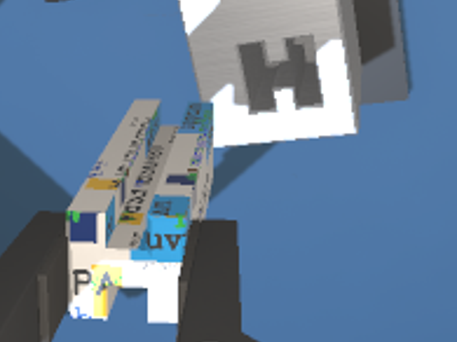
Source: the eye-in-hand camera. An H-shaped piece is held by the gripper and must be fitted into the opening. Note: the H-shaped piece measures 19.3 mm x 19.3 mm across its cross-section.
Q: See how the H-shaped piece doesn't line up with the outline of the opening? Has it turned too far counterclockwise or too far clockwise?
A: clockwise

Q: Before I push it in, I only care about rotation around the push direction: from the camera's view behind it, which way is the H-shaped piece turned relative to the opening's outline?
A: Clockwise

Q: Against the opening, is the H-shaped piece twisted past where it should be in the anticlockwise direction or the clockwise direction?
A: clockwise

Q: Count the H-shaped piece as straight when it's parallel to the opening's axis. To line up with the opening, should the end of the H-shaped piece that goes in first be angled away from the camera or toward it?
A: toward

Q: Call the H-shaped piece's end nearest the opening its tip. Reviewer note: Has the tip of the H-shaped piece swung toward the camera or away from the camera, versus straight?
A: The tip has swung 11° away from the camera.

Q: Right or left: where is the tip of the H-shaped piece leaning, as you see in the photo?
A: left

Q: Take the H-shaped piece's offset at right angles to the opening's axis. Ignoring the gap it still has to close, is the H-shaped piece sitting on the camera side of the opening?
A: No

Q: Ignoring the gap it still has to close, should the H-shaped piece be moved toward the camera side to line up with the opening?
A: Yes

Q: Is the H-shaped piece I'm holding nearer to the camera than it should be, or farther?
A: It's farther than it should be.

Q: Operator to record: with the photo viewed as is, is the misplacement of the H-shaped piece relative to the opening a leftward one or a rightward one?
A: Leftward

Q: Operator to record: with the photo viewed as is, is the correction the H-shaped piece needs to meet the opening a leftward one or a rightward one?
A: Rightward

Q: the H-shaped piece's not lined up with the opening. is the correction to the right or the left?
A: to the right
